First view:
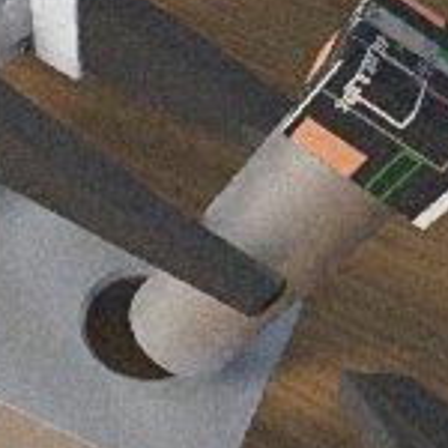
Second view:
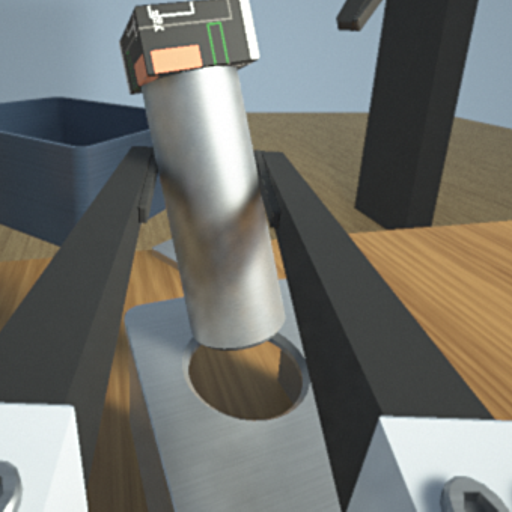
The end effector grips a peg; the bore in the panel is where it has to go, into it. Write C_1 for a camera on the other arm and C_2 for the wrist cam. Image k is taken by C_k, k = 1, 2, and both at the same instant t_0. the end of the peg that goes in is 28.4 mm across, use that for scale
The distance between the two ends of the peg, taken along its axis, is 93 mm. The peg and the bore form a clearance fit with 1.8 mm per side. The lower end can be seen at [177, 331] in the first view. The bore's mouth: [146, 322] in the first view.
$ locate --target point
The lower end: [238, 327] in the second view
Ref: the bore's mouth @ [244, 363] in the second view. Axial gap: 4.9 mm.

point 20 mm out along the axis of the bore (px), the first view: [158, 278]
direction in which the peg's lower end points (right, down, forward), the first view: [-0.34, 0.46, 0.82]
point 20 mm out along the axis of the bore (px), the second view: [250, 302]
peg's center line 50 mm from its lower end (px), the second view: [206, 164]
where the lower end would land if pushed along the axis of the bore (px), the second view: [237, 341]
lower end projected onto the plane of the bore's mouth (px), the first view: [174, 341]

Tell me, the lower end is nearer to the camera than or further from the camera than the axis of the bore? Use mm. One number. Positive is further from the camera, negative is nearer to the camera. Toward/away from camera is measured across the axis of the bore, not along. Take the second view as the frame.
+8.3

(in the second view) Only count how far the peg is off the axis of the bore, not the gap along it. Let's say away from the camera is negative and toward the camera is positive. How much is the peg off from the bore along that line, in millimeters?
-8.3 mm

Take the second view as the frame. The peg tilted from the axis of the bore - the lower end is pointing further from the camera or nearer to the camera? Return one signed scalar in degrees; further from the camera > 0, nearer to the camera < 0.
-10

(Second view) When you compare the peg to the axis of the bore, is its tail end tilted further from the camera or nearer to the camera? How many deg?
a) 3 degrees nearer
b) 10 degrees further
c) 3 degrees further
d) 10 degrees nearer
b
